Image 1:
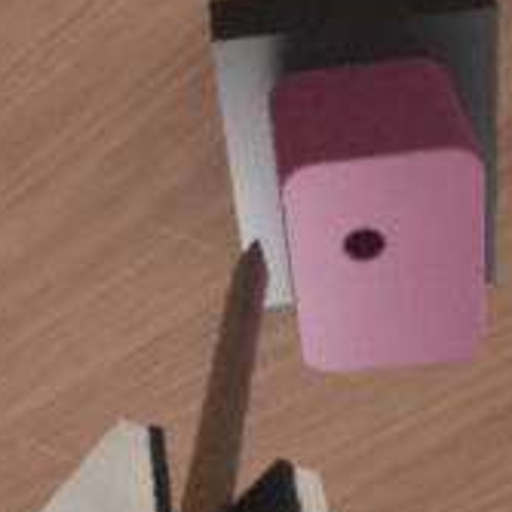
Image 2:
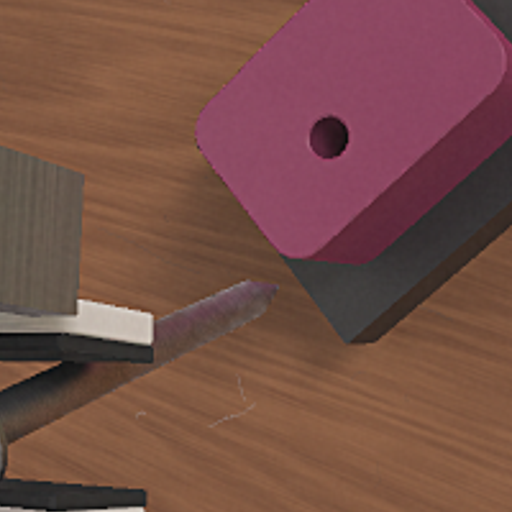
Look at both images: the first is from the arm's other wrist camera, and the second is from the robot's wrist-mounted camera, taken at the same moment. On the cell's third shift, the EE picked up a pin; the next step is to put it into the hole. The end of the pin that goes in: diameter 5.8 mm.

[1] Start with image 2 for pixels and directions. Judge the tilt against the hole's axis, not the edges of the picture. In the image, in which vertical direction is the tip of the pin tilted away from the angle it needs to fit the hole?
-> Up

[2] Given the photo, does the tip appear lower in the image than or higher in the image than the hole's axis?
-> Lower

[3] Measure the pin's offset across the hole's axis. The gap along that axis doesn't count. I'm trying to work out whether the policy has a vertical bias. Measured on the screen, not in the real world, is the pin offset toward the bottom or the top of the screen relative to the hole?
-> Bottom

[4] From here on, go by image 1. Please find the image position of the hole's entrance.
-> (364, 245)

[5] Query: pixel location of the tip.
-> (256, 240)

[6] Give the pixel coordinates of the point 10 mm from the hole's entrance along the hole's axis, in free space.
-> (373, 286)

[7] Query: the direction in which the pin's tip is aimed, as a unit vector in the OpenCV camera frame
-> [0.21, -0.39, 0.90]

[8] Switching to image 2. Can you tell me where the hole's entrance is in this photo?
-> (327, 137)

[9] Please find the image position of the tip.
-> (276, 287)

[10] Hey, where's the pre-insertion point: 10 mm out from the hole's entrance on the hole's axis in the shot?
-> (302, 128)

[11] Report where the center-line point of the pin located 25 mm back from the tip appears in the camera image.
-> (195, 325)

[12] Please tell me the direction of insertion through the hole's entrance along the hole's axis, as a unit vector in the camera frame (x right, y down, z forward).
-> [0.57, -0.09, 0.82]

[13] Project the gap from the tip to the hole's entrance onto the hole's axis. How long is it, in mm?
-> 15.0 mm

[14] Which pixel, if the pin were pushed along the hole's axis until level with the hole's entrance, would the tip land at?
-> (315, 289)

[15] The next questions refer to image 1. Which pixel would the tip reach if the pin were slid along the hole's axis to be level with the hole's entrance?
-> (250, 178)

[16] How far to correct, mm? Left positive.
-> -17.5 mm
